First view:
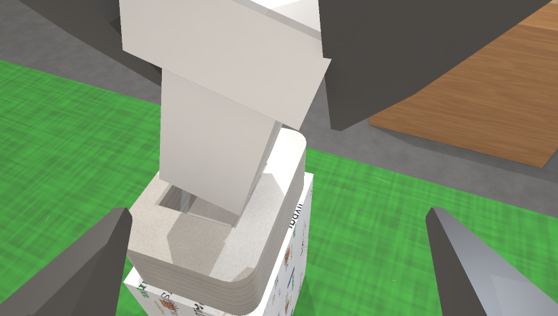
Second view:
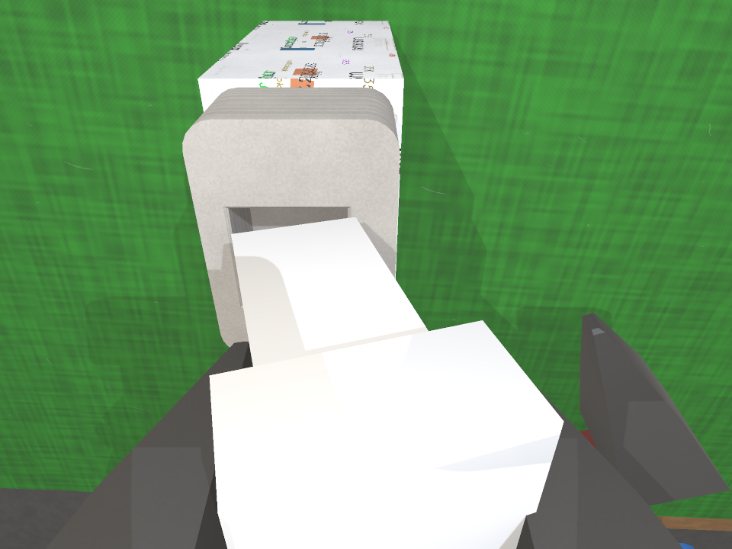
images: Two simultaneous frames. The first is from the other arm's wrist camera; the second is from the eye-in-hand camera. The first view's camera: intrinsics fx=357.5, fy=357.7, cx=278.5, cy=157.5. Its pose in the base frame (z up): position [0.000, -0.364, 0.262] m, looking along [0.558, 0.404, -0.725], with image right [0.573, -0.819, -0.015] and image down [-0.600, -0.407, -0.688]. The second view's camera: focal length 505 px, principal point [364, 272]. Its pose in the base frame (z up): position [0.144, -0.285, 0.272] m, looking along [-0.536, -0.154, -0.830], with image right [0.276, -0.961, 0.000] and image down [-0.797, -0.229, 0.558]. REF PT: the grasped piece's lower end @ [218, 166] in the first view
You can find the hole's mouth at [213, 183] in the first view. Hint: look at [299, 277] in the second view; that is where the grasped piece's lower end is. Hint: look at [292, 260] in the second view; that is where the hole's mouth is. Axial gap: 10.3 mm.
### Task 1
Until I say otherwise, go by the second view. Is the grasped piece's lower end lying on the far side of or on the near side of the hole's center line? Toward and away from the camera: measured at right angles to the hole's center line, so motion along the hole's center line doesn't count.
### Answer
near side
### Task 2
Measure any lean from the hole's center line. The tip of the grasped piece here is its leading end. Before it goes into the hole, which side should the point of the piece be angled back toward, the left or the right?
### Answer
It should be angled back toward the right.
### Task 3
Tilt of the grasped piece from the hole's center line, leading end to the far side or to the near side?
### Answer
far side
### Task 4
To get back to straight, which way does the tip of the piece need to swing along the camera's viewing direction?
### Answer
Toward the camera
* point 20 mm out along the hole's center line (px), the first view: [205, 148]
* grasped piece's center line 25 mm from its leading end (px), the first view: [228, 123]
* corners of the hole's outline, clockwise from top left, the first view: [196, 147], [264, 164], [233, 226], [157, 203]
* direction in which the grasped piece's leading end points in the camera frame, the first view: [-0.27, 0.61, 0.75]
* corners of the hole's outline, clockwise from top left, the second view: [227, 209], [347, 209], [349, 305], [243, 305]
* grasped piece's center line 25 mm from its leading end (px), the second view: [319, 333]
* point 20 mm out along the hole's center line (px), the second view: [283, 302]
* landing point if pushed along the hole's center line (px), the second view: [303, 257]
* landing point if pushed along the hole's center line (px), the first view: [222, 183]
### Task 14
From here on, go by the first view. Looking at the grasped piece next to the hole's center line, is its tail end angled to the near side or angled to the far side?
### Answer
near side
